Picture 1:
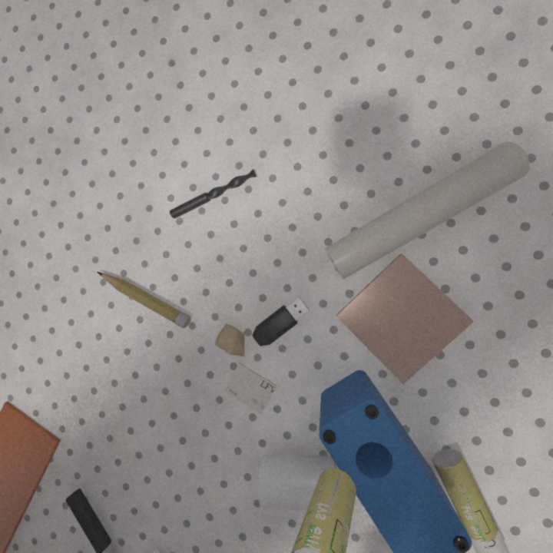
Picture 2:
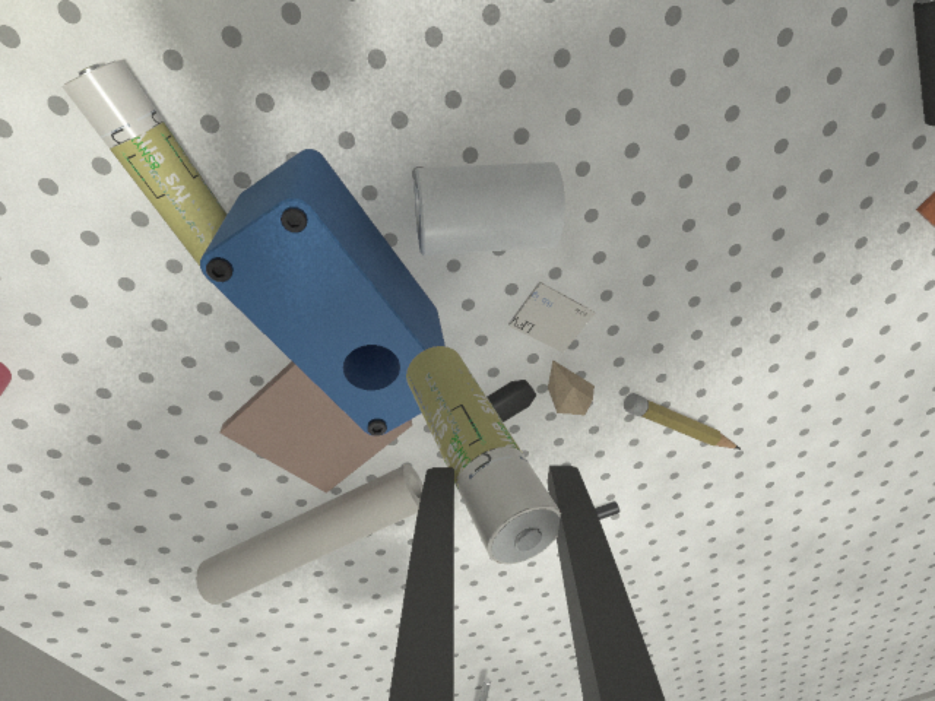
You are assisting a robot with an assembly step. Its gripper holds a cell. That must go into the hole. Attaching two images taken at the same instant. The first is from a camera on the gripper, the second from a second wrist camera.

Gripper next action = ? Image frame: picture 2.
Swing the cell's tail end 12 degrees left, pivoting on its leading end. Move the cell 19.8 mm left and 5.8 mm away from the camera. Then push it straight in.
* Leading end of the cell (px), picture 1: (336, 487)
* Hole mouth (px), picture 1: (374, 460)
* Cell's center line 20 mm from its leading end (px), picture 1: (328, 518)
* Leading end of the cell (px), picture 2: (434, 370)
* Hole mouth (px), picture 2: (371, 368)
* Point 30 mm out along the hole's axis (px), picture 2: (372, 429)
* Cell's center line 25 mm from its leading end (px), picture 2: (462, 421)
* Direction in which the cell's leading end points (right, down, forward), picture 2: [-0.36, -0.53, 0.77]
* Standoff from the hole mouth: 12.6 mm
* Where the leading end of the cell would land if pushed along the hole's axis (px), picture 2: (430, 348)
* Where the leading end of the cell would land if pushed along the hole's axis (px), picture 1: (336, 470)

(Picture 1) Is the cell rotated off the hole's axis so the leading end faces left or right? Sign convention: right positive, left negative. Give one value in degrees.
12

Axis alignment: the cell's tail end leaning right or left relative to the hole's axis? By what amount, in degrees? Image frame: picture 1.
12 degrees left
